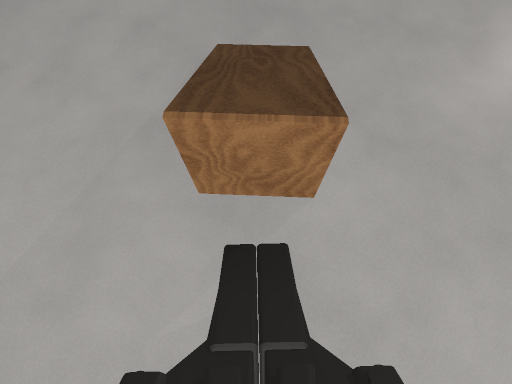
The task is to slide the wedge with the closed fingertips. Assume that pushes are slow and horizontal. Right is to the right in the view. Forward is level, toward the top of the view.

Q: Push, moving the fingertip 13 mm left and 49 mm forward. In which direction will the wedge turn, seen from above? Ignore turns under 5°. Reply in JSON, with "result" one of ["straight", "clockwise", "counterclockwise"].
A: {"result": "clockwise"}
